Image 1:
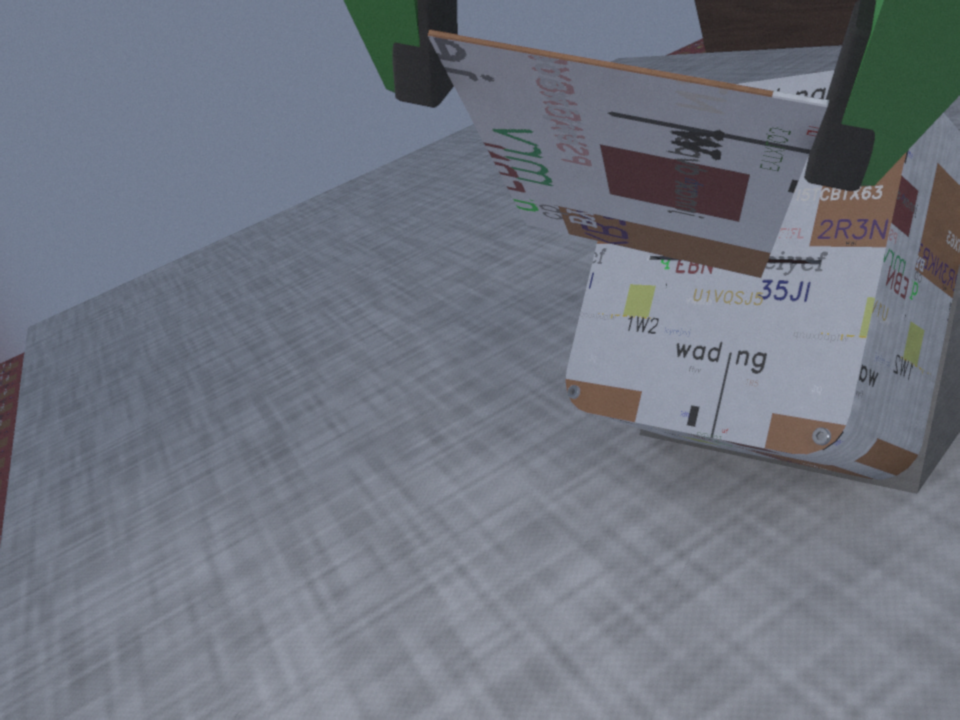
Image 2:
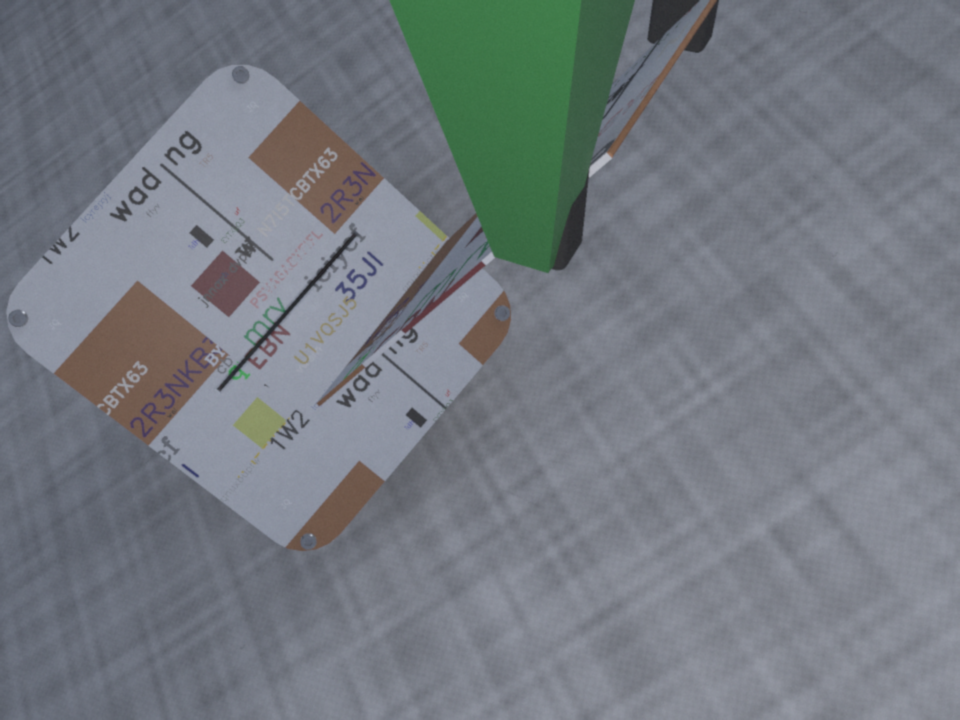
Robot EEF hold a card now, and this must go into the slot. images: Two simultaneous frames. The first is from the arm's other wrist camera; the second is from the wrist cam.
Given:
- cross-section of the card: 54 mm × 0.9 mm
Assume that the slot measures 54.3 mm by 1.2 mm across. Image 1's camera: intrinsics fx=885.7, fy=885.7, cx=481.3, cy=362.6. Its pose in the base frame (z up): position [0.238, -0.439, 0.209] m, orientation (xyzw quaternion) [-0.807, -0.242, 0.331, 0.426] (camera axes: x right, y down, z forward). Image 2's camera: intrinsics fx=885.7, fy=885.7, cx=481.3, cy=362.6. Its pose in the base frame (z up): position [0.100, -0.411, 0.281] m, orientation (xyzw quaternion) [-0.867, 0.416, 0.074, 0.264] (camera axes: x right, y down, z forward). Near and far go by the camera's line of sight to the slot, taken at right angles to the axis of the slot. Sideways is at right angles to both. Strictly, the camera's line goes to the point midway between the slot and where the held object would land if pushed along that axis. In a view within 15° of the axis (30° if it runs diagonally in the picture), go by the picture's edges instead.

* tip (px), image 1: [640, 248]
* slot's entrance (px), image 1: [727, 259]
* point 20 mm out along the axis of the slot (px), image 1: [687, 236]
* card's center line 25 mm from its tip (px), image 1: [635, 213]
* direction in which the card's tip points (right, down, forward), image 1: [0.21, 0.16, 0.97]
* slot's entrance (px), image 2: [287, 311]
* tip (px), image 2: [388, 316]
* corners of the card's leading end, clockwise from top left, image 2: [442, 245], [445, 247], [323, 401], [319, 398]
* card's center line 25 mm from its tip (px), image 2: [448, 261]
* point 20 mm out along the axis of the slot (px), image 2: [290, 313]
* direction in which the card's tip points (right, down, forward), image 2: [-0.53, 0.37, 0.76]
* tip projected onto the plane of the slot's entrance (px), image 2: [360, 309]
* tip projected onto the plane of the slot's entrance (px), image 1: [757, 310]
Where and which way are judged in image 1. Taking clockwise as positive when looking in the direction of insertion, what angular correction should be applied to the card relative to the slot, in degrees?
-1.8°
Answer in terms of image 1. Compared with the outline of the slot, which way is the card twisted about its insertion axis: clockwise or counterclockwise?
It's twisted clockwise.
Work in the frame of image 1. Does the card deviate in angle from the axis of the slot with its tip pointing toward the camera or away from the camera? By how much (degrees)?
31.3 deg away
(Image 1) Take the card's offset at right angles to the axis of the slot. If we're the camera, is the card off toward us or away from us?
toward us
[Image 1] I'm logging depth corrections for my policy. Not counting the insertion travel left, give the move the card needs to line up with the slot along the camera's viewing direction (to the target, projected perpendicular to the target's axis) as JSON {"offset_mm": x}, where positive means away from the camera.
{"offset_mm": 17.1}
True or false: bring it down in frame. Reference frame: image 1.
False
